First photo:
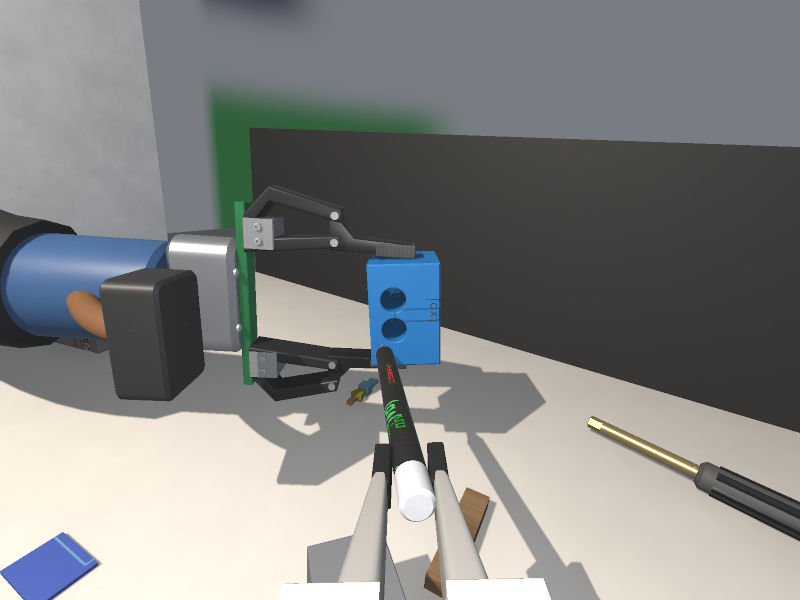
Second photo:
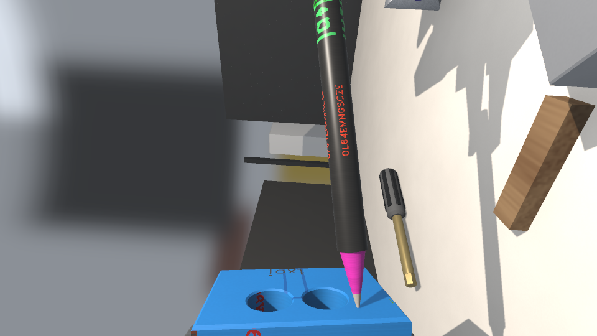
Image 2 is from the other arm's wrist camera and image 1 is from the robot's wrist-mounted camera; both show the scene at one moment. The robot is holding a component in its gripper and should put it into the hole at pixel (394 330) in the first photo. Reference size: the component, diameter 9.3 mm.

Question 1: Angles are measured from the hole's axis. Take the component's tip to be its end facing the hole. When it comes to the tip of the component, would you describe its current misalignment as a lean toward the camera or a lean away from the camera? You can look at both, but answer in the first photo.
Away
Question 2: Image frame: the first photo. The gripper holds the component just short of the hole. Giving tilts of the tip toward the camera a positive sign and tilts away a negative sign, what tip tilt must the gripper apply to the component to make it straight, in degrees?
+5.7°
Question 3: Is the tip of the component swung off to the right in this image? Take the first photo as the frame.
No.
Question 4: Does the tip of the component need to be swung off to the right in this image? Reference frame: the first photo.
Yes.
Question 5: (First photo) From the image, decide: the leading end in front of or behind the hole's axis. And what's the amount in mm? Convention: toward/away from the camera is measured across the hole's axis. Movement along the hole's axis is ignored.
Behind, 9.6 mm
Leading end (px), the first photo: (382, 345)
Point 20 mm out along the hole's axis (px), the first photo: (393, 343)
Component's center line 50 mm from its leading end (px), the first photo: (389, 377)
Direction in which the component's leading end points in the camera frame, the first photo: [-0.12, -0.20, 0.97]
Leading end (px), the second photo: (358, 307)
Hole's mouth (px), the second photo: (325, 297)
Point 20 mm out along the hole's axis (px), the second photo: (325, 236)
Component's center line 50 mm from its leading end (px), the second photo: (341, 143)
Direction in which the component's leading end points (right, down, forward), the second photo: [0.09, 0.99, -0.09]
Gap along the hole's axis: 0.2 mm
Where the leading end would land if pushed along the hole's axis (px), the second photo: (358, 307)
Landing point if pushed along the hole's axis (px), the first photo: (382, 345)
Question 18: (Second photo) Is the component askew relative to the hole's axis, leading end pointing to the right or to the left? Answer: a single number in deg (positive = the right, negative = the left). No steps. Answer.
6.3
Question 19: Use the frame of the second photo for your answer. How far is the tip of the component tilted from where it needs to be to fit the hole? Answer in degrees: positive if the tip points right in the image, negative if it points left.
+6.3°
